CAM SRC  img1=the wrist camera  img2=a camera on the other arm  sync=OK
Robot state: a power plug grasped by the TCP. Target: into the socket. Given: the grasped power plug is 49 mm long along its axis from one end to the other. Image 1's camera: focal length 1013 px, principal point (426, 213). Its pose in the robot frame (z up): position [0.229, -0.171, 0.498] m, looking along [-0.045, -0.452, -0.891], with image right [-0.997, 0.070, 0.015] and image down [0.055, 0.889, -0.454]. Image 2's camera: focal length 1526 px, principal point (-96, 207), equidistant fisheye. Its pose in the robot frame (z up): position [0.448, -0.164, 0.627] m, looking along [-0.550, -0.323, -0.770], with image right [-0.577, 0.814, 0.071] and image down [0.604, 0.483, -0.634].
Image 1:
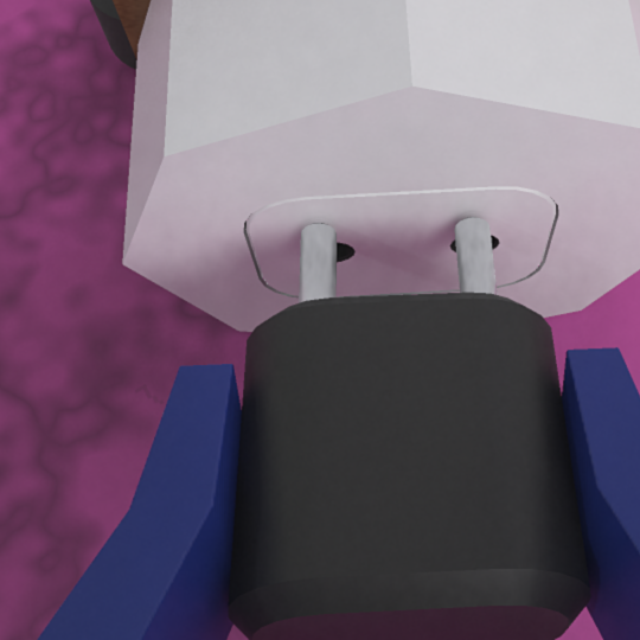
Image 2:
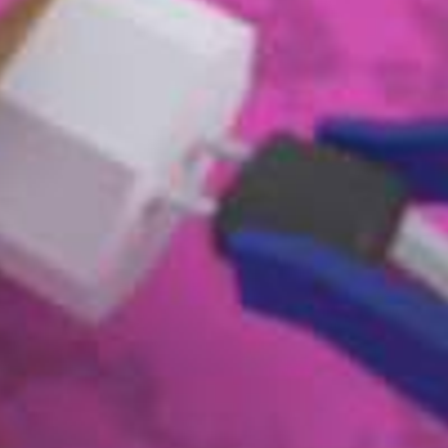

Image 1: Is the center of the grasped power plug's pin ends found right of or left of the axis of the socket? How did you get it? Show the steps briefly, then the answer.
Tip at (395, 228), socket at (402, 248)
Gap along the axis ≈ 0.7 mm
Pushed straight in, it lands at (395, 223)
Its miss has a component of 5.8 px left
Scale that way ≈ 7.83 px/mm
Offset = 5.8 / 7.83 = 0.7 mm
So: left
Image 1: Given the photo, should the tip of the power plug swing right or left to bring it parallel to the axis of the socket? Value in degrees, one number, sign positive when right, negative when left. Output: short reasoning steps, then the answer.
Tip at (395, 228)
30 mm back along its center line: (404, 452)
If it were straight, that would be at (410, 470)
The difference has a component of 4.9 px left
At about 9.24 px/mm, that's 4.9 / 9.24 = 0.5 mm
Its back end leans asin(0.5 / 30) = 1° that way, so its tip points right
So: -1
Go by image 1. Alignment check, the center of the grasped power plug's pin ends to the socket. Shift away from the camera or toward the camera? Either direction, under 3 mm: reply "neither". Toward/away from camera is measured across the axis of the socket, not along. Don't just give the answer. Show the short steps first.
Image 1: tip at (395, 228), socket at (402, 248)
Image 2: tip at (179, 163), socket at (171, 182)
Let g be the gap along the axis, d the offset away from image 1's camera, and s the offset to the right in image 1
s ≈ -0.7 mm
In image 1 it looks -2.6 mm out along the axis: 0.91 g + 0.42 d = -2.6
In image 2 it looks -4.4 mm across the axis (down is positive): 0.65 d - 0.76 s = -4.4
Solving: g = 0.6 mm, d = -7.6 mm
So: away
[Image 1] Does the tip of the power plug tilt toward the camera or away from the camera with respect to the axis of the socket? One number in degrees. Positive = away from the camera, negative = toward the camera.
11
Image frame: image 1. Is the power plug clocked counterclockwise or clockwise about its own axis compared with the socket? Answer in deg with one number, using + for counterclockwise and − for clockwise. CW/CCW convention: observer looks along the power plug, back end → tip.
0
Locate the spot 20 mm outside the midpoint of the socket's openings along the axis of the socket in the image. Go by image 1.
(412, 396)
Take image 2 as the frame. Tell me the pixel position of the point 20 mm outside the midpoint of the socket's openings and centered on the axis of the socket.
(249, 226)
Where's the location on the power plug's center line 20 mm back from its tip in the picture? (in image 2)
(261, 196)
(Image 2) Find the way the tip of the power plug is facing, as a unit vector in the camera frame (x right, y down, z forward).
[-0.80, -0.36, 0.48]
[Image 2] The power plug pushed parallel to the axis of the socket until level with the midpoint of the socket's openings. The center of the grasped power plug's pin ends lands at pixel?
(176, 162)
